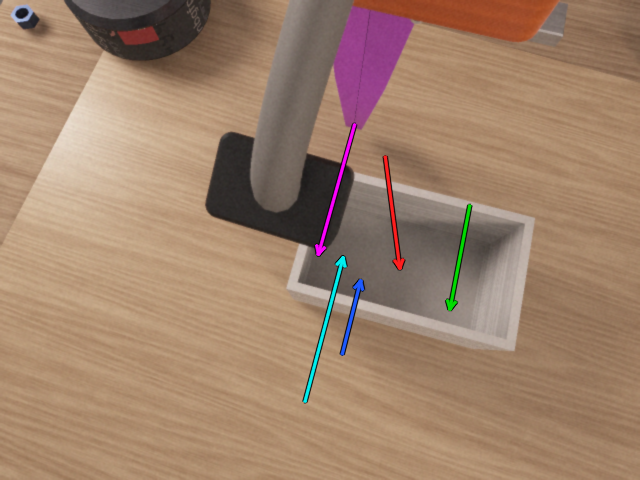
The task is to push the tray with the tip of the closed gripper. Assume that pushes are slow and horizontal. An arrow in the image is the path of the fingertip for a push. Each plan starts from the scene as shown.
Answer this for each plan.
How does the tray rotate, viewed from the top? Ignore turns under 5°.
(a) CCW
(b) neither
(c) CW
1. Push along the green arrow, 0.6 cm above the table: c
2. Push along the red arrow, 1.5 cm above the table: b
